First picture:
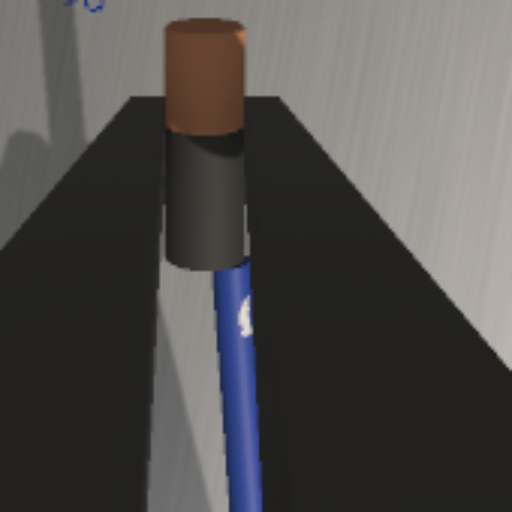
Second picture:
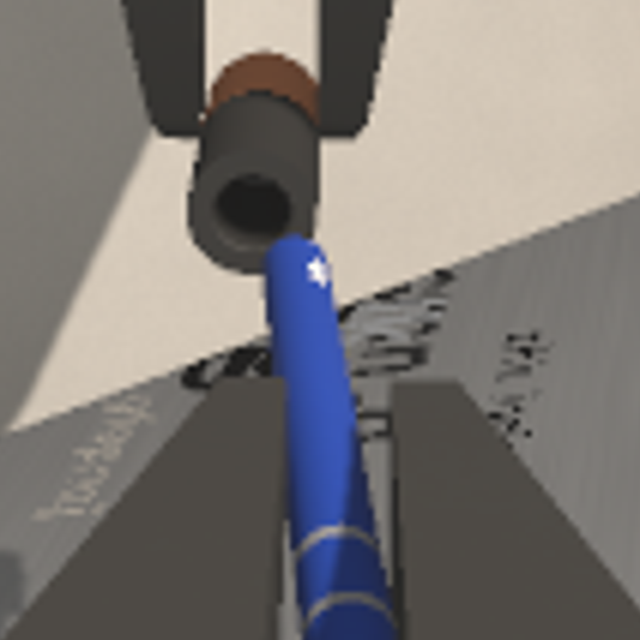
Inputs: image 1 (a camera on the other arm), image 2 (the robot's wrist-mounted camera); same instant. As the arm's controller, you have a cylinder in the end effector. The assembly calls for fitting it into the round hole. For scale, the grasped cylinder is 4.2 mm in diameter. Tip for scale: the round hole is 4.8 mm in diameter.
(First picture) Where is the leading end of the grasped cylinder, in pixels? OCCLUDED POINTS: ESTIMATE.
[230, 261]
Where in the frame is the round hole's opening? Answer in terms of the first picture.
[204, 254]
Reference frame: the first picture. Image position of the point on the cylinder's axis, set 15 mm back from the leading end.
[240, 400]
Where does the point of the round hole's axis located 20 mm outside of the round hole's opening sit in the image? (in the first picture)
[204, 445]
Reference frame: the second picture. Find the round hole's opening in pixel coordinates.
[251, 213]
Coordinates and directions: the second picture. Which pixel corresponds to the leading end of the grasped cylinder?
[294, 268]
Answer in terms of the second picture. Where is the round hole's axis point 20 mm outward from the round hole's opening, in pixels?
[237, 330]
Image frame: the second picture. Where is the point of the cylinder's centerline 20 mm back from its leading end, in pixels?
[312, 393]
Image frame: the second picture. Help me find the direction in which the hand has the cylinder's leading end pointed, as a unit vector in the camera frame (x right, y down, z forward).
[-0.07, -0.16, 0.98]
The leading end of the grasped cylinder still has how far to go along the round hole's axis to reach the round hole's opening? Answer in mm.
1.9 mm
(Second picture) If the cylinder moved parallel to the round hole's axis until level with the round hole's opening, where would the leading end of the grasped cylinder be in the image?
[295, 258]
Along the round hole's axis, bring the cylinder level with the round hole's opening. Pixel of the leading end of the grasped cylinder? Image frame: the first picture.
[230, 243]
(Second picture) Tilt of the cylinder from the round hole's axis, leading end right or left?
Left
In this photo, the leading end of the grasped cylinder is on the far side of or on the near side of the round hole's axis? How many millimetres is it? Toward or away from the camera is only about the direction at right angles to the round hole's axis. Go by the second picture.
2.8 mm to the far side
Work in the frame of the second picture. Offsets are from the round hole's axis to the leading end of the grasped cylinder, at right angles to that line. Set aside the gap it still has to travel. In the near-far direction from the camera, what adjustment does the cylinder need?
Move it nearer the camera.
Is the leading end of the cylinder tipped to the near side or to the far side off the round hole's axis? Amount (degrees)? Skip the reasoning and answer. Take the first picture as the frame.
0.3 degrees to the far side
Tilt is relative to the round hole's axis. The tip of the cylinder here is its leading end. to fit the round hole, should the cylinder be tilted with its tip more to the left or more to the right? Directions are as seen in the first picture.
right
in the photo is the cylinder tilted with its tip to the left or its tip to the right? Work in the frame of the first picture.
left
